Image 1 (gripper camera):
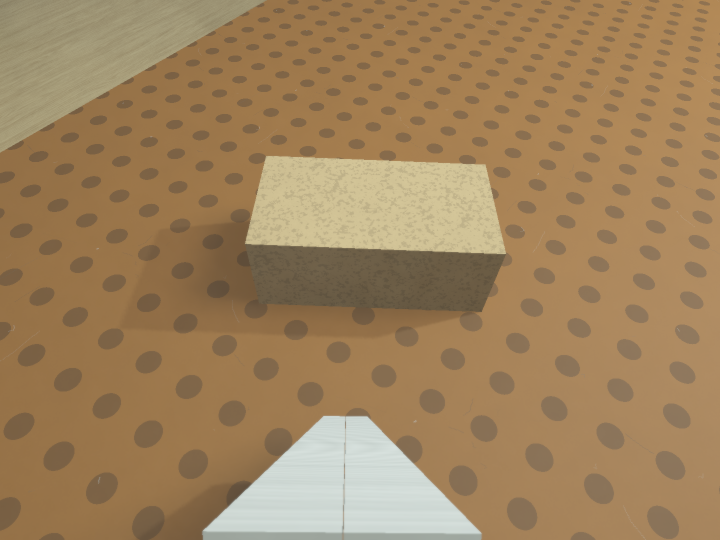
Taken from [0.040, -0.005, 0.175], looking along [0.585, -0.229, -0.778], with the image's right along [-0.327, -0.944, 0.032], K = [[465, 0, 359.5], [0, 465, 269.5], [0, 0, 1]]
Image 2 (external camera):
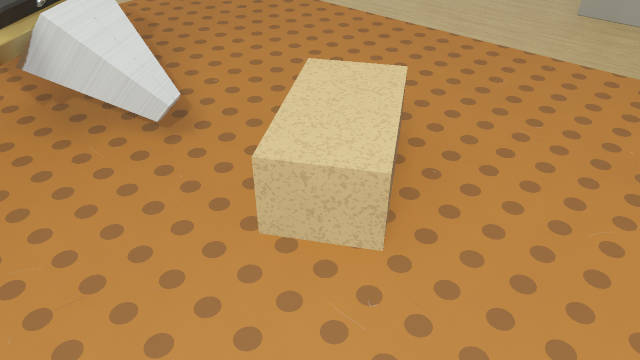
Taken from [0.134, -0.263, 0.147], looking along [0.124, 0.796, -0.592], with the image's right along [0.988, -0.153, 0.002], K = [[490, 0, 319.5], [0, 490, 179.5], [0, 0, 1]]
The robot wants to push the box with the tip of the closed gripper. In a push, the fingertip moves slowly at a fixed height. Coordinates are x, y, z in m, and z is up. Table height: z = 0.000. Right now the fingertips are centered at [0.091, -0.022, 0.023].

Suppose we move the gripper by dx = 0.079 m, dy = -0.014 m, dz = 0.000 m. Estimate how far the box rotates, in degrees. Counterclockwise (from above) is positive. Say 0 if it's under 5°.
-15

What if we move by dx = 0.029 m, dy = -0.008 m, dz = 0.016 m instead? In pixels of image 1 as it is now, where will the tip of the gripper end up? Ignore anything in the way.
[340, 328]

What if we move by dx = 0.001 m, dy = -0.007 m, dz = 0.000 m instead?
[365, 422]

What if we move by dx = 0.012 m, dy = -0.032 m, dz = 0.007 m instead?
[422, 363]
